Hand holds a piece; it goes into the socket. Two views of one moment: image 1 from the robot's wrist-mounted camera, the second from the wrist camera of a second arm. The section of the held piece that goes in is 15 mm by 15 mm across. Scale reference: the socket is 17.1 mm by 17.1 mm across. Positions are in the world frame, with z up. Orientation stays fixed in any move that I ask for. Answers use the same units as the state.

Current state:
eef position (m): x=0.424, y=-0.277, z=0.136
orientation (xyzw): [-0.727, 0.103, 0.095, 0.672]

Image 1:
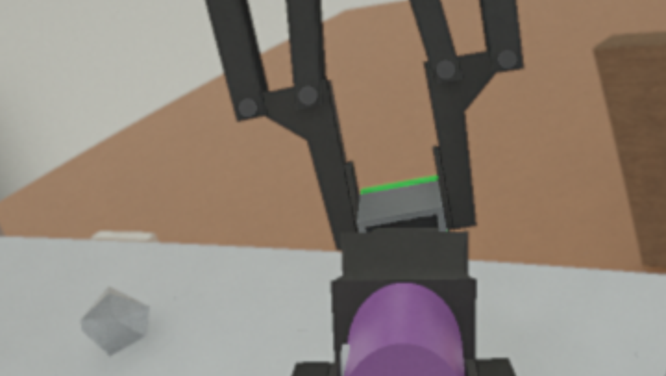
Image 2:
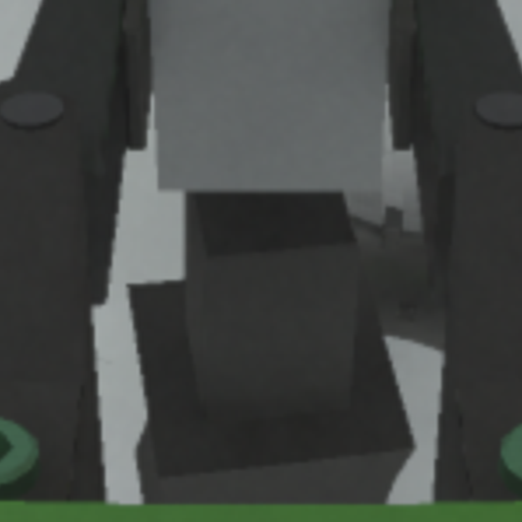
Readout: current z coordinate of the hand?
0.136 m

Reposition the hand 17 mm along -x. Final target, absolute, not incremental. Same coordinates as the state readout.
x=0.407, y=-0.277, z=0.136
